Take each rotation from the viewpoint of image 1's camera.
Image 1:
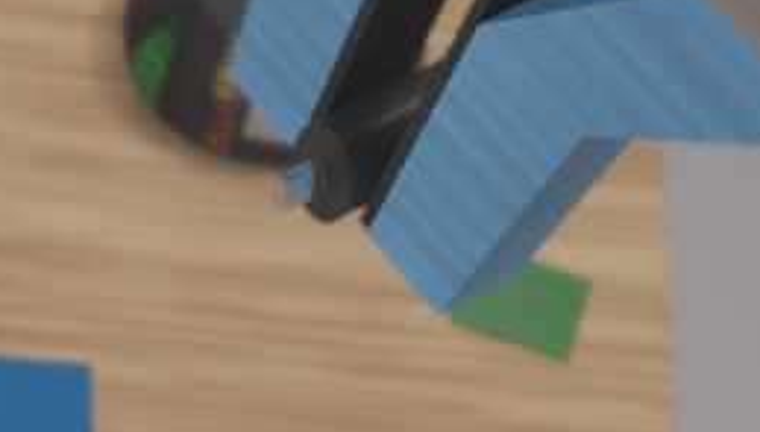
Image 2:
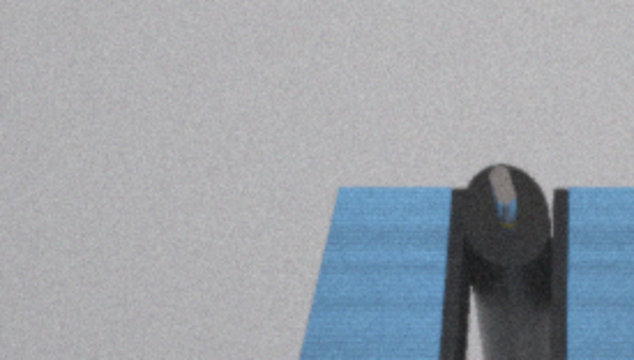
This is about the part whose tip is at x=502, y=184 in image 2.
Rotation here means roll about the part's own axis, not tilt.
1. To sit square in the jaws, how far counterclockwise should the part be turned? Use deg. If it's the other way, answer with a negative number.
-17.1
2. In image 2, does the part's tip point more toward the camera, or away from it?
toward
